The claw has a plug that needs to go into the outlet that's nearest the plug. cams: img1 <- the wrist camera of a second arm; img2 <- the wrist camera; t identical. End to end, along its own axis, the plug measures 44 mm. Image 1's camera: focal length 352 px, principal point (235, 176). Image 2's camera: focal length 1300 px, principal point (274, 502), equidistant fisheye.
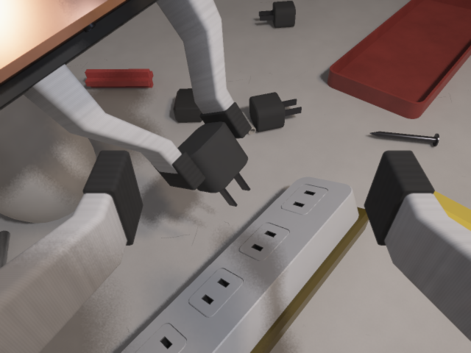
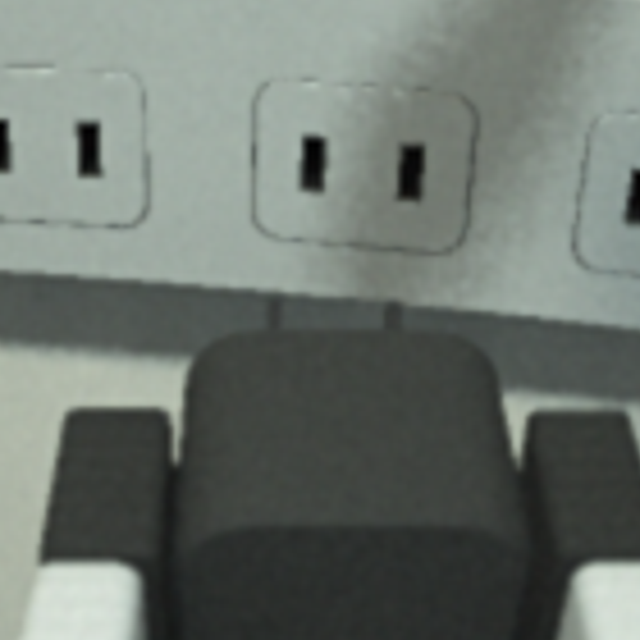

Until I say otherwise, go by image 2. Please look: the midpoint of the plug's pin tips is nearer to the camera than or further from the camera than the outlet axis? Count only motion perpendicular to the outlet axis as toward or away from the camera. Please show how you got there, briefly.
Image 2: leading end at (332, 320), outlet at (362, 168)
Image 1: leading end at (240, 197), outlet at (263, 240)
Let g be the gap along the axis, d the offset away from image 2's camera, and s the offset to the right in image 2
s ≈ 0.4 mm
In image 2 it looks 16.9 mm out along the axis: 0.38 g + 0.93 d = 16.9
In image 1 it looks 27.9 mm out along the axis: 0.76 g + 0.59 d - 0.26 s = 27.9
Solving: g = 33.3 mm, d = 4.6 mm
=> Further

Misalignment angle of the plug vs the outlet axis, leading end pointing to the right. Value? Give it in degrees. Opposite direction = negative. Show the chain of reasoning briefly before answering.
Leading end at (332, 320)
30 mm back along its center line: (344, 509)
If it were straight, that would be at (299, 478)
The difference has a component of 50.8 px to the right
At about 11.03 px/mm, that's 50.8 / 11.03 = 4.6 mm
Its tail end leans asin(4.6 / 30) = 9° that way, so its leading end points to the left
=> -9

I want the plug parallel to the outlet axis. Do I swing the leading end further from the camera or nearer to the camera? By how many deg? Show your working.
If it were straight, the plug would be seen about 29° from end-on
It's seen about 35° from end-on
Its tail end leans 35 - 29 = 6° further from the camera, so its leading end points nearer to the camera
=> 6° further
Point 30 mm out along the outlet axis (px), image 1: (247, 203)
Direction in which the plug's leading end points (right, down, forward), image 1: [0.52, 0.72, 0.46]
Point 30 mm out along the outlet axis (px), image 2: (340, 269)
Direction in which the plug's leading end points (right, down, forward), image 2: [0.00, -0.68, 0.73]
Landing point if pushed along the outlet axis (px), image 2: (357, 202)
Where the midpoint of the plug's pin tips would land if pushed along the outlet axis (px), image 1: (258, 237)
